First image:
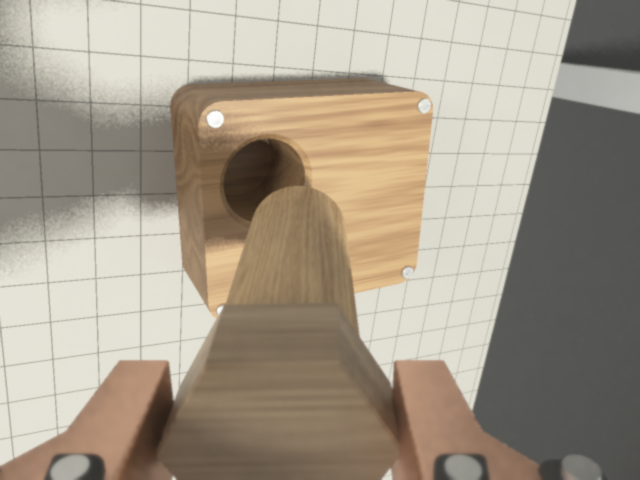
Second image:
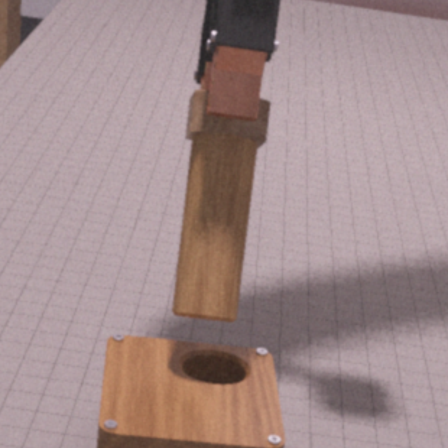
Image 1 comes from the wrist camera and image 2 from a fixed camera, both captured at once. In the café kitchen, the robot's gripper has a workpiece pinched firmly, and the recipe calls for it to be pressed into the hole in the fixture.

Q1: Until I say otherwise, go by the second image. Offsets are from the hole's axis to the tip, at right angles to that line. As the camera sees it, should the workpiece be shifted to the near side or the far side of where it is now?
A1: the far side

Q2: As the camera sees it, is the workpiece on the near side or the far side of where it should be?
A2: the near side

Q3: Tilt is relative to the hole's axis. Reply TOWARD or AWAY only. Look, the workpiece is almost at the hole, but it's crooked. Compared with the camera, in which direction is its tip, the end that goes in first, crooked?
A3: TOWARD

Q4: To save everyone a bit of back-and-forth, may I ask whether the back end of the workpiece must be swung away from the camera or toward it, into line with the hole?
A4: Toward

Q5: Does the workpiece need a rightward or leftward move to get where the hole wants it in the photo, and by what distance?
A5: Rightward, 9 mm
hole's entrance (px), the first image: [267, 183]
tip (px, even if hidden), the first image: [298, 229]
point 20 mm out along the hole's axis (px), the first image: [289, 200]
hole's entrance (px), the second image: [214, 366]
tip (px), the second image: [203, 318]
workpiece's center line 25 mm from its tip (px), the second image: [210, 266]
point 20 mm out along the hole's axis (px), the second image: [220, 330]
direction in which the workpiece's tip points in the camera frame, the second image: [-0.12, 0.98, 0.13]
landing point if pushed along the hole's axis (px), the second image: [197, 365]
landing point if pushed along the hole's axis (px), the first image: [270, 205]
